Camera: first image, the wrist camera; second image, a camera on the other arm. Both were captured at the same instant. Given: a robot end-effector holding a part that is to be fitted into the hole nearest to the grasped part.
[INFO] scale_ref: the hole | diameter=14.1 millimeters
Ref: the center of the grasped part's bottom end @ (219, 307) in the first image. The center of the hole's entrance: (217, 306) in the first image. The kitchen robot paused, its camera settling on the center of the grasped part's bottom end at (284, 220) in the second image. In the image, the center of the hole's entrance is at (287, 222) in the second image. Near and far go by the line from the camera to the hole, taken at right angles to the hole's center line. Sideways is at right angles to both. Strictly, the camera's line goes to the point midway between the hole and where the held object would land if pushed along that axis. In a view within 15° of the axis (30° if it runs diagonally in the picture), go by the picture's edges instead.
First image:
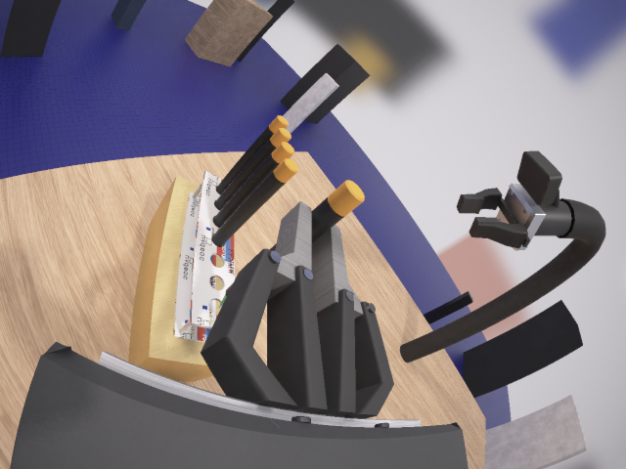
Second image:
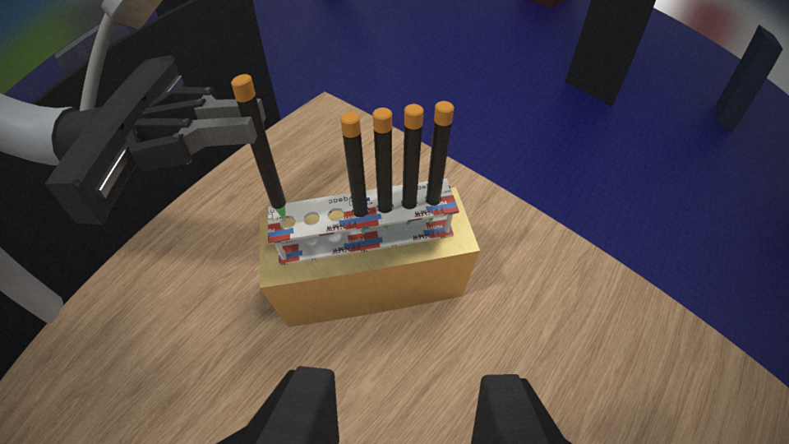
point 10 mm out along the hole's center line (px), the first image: (223, 302)
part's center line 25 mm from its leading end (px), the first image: (234, 294)
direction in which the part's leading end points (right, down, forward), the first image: [-0.65, 0.55, 0.52]
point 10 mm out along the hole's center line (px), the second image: (284, 215)
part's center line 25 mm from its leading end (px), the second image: (278, 201)
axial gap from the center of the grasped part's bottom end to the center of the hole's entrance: 3 mm
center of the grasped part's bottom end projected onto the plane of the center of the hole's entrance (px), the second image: (285, 222)
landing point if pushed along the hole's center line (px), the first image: (217, 308)

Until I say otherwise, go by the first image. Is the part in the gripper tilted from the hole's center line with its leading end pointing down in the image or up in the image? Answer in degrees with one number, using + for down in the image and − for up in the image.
2

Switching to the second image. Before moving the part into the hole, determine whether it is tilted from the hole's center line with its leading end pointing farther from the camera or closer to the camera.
closer
